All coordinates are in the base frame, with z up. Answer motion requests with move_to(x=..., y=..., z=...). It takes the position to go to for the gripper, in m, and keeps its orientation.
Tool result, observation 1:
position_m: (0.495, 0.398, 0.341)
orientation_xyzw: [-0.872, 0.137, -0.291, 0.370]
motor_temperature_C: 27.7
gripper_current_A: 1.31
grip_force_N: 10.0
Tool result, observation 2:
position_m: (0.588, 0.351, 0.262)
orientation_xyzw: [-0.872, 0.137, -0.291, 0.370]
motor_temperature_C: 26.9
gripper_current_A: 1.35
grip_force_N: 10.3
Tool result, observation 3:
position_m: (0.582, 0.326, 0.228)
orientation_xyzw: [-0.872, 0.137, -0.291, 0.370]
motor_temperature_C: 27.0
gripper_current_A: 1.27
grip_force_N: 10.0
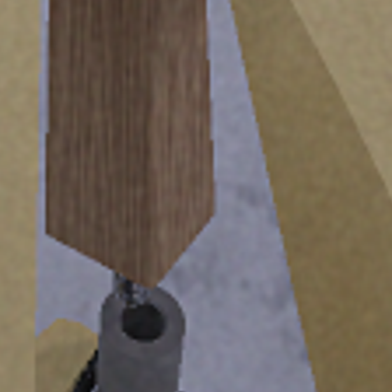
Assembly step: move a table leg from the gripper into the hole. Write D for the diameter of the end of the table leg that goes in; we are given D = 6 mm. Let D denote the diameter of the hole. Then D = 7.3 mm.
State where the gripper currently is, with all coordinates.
(0.582, 0.326, 0.228)
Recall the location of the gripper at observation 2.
(0.588, 0.351, 0.262)
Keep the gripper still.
move_to(x=0.582, y=0.326, z=0.228)
